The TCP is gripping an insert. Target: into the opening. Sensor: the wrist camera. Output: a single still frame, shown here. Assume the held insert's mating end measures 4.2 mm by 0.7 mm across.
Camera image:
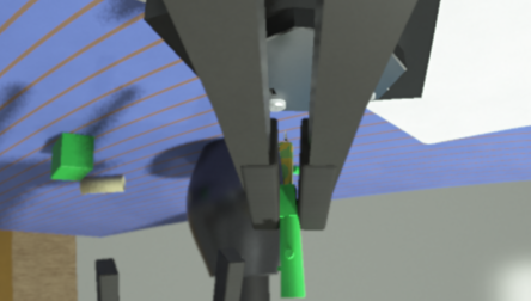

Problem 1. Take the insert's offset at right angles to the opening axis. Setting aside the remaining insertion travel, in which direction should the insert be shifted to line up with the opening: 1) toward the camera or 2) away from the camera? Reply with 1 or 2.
2
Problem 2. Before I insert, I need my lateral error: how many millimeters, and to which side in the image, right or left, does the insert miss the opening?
3.5 mm, right
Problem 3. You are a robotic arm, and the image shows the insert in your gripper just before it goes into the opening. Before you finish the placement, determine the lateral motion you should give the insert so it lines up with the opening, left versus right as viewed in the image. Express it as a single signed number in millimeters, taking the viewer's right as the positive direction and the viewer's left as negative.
-3.5 mm
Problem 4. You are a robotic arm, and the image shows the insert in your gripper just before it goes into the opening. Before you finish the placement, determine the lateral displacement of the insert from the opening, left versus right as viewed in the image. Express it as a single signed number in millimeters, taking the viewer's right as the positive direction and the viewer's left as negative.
+3.5 mm
